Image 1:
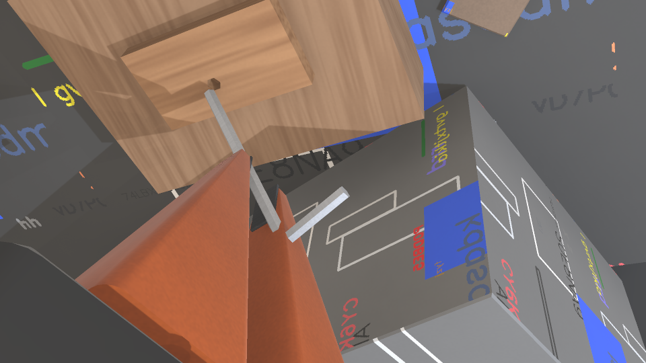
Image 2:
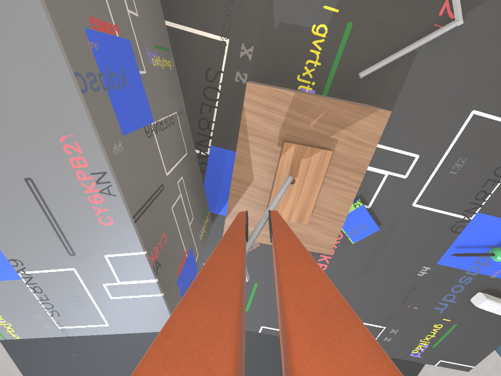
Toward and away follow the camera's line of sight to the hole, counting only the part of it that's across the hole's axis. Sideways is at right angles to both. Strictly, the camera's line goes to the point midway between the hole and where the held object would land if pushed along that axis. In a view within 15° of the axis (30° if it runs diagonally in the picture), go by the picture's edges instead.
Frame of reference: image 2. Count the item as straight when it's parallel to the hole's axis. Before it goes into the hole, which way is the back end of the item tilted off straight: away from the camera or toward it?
The back end is tilted 11.0° away from the camera.

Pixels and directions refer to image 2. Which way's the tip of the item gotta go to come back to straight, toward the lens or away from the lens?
Away

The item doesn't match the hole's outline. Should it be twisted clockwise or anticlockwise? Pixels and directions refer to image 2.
clockwise

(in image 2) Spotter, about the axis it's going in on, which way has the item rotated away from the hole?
Counterclockwise

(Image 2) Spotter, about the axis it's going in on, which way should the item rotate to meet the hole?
Clockwise

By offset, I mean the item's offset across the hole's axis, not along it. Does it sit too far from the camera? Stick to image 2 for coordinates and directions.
No.

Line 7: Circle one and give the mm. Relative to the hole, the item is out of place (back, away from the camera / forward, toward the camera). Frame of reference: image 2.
Forward, toward the camera, 3 mm

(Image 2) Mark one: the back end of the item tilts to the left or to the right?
left

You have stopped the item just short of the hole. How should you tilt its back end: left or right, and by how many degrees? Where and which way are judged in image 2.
Right, 32.9°

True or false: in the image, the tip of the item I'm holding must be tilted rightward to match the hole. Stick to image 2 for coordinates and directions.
False
